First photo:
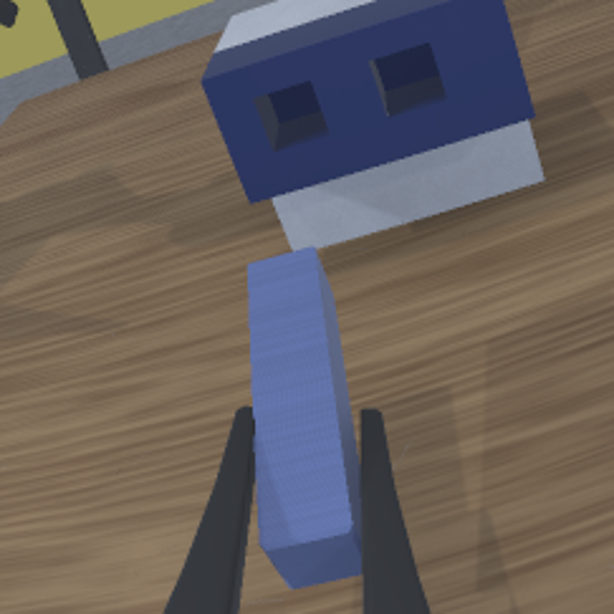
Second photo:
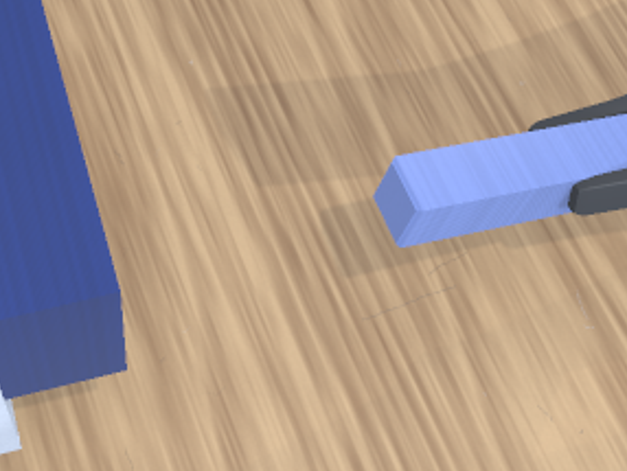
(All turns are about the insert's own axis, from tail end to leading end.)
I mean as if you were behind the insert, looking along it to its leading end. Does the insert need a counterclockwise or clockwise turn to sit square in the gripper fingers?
Clockwise
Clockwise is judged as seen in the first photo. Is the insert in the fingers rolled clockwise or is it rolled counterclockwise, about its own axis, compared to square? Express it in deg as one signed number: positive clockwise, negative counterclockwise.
-16
